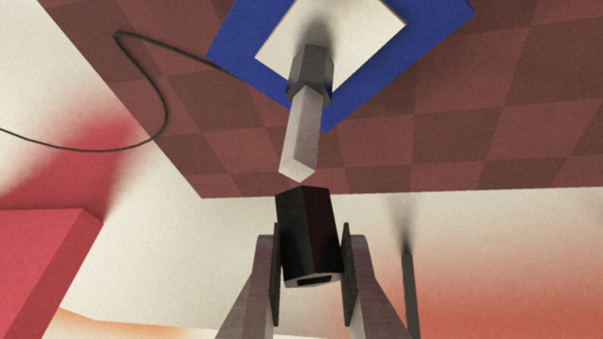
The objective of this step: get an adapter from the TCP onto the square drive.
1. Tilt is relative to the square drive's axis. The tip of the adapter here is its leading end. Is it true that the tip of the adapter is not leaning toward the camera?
No
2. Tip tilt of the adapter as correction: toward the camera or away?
As correction, the tip should be tilted 6.7° away from the camera.
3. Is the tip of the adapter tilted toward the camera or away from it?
toward
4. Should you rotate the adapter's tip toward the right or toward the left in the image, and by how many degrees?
Toward the right, 14.9°
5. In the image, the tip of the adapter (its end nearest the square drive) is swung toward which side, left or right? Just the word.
left
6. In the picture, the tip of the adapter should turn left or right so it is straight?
right
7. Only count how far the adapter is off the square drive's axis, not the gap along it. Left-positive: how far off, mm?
-3.0 mm
